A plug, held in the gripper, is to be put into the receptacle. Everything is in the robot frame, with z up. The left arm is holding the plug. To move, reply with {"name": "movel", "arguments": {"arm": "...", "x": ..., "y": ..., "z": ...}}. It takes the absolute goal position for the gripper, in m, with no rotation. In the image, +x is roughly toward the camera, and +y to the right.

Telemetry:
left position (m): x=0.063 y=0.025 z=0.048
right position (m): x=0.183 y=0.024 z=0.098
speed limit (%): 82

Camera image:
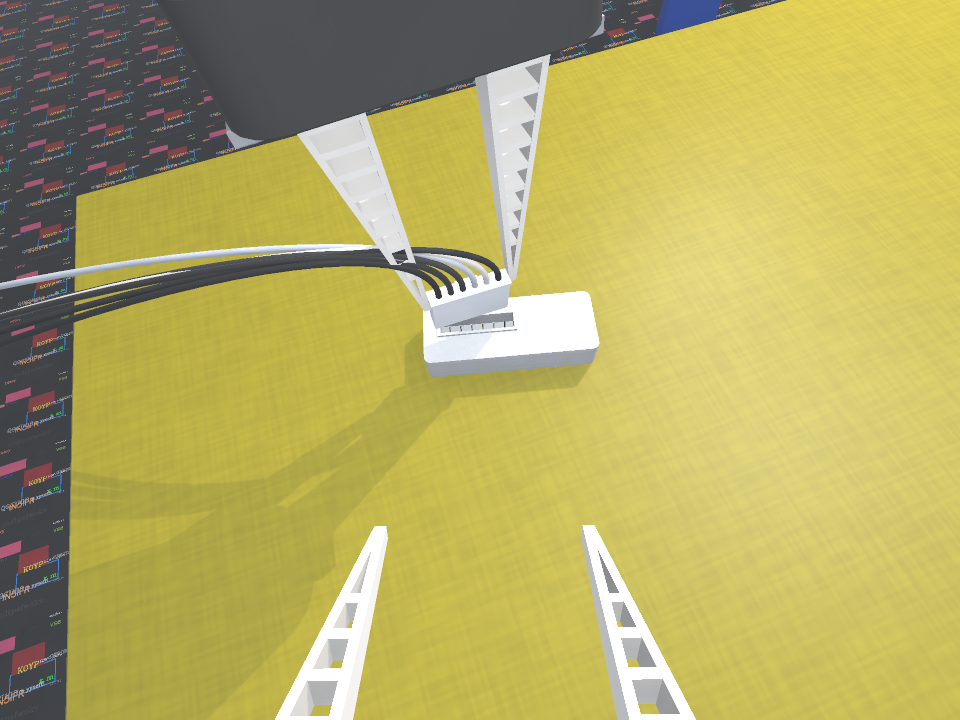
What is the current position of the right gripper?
x=0.183 y=0.024 z=0.098
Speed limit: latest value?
82%
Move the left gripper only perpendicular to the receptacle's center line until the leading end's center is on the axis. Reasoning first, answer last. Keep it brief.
Now at x=0.063 y=0.025 z=0.048
Move by x=0.000 y=0.003 z=0.000
x: 0.063 + 0.000 = 0.063
y: 0.025 + 0.003 = 0.028
z: 0.048 + 0.000 = 0.048
So: {"name": "movel", "arguments": {"arm": "left", "x": 0.063, "y": 0.028, "z": 0.048}}
